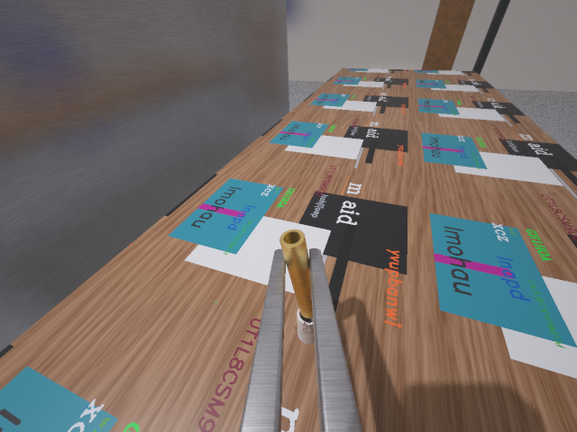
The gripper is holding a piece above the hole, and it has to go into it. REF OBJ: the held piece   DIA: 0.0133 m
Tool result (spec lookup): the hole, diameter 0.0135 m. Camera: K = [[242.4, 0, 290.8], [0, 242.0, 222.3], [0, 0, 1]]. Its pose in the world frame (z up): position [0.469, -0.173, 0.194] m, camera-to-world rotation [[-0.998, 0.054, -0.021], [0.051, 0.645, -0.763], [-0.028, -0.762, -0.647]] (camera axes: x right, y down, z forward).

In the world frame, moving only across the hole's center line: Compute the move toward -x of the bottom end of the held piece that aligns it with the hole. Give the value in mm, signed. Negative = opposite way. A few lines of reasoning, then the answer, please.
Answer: Move to the right ≈ -0.1 mm, along [-0.99, 0.14, 0.00]
Move away from the viewer ≈ -0.8 mm, along [-0.14, -0.99, 0.00]
x: -0.1 × -0.99 + -0.8 × -0.14 = 0.2 mm
Final answer: -0.2
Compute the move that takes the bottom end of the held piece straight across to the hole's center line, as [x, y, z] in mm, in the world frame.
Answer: [0.2, 0.8, 0.0]
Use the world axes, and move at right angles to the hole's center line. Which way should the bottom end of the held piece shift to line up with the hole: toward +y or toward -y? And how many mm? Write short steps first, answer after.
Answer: Move to the right ≈ -0.1 mm, along [-0.99, 0.14, 0.00]
Move away from the viewer ≈ -0.8 mm, along [-0.14, -0.99, 0.00]
y: -0.1 × 0.14 + -0.8 × -0.99 = 0.8 mm
Final answer: +y, 0.8 mm
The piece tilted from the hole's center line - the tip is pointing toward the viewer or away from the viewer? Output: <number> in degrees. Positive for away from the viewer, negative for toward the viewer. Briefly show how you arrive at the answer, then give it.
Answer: Tip at (309, 309)
50 mm back along its center line: (298, 266)
If it were straight, that would be at (310, 263)
The difference has a component of 2.6 px toward the viewer
At about 1.34 px/mm, that's 2.6 / 1.34 = 1.9 mm
Its top leans asin(1.9 / 50) = 2° that way, so its tip points away from the viewer
Final answer: +2
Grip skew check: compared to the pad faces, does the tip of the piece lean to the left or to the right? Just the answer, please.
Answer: Right
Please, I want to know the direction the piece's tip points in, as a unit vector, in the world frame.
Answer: [-0.14, -0.02, -0.99]
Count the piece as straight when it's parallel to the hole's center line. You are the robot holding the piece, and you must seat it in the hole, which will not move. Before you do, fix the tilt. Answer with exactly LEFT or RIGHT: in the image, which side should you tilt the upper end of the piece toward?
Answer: RIGHT
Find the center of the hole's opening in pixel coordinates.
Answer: (308, 313)
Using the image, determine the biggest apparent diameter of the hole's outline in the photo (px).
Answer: 19 px
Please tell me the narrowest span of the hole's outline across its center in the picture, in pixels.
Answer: 17 px
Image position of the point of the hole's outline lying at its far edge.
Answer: (309, 305)
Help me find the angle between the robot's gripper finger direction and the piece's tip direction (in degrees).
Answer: 88°
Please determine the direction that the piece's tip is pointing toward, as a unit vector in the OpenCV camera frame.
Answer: [0.17, 0.73, 0.66]
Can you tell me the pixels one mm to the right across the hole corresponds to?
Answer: 1.4
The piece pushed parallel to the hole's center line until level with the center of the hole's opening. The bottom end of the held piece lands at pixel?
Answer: (308, 312)
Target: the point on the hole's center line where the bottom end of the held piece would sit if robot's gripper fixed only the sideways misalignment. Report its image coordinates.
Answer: (308, 310)
